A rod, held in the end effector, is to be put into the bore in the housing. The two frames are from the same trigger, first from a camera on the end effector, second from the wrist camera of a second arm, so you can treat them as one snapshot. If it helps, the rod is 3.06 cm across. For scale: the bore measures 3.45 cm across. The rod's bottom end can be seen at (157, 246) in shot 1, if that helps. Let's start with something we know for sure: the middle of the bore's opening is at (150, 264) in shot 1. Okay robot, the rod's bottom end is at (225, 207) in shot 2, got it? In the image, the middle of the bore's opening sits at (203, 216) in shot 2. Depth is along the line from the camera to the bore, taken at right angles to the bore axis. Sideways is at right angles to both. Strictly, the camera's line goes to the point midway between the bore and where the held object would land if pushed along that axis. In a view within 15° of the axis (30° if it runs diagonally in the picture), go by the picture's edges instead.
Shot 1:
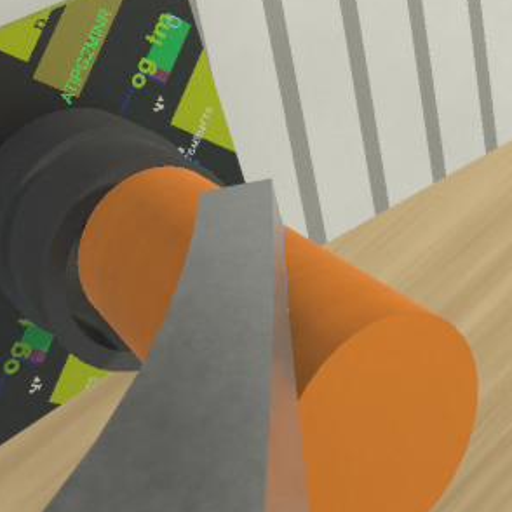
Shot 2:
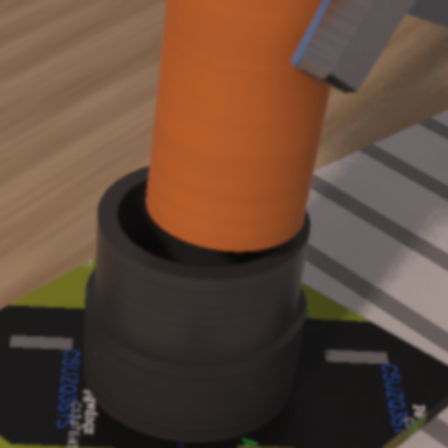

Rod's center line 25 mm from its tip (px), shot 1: (223, 301)
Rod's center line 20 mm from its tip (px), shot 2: (239, 110)
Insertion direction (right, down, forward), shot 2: [-0.03, 0.70, 0.71]
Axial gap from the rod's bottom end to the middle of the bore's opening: 5.2 mm
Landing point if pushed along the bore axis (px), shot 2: (222, 230)
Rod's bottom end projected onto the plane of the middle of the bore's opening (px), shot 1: (144, 237)

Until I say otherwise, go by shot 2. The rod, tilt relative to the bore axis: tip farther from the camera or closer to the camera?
Closer

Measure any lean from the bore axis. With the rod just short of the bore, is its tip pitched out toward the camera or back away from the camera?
Out toward the camera

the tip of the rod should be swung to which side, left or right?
right

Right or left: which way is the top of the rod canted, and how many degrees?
Right, 2 degrees

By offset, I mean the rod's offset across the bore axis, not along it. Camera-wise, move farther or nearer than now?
Farther

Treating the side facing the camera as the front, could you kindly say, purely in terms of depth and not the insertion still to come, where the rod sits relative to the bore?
In front of it

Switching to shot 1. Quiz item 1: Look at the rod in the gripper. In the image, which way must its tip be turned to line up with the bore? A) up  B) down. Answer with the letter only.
B
